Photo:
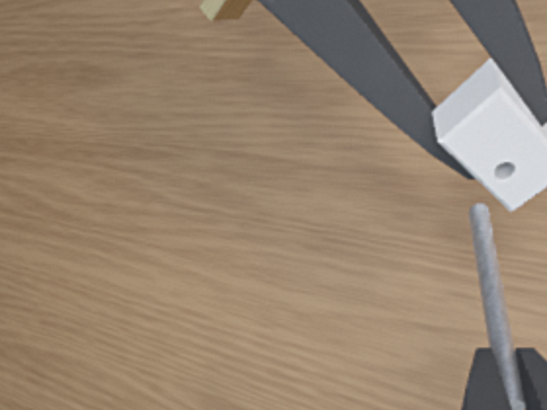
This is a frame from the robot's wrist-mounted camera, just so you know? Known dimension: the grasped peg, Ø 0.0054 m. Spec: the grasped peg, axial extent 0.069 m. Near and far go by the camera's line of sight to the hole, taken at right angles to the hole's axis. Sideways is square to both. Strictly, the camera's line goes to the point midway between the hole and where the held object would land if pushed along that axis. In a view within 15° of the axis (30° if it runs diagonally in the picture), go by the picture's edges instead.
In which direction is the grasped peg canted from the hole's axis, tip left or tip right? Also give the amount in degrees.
right, 2°
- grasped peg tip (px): (478, 211)
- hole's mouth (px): (504, 171)
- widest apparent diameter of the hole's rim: 22 px
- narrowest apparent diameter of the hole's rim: 16 px
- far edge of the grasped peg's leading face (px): (480, 219)
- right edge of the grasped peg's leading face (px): (488, 208)
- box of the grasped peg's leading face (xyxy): [468, 203, 488, 219]
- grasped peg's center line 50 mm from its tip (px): (500, 343)
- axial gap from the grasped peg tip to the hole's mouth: 14.7 mm
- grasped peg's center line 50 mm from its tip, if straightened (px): (509, 343)
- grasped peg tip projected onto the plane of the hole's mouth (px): (470, 181)
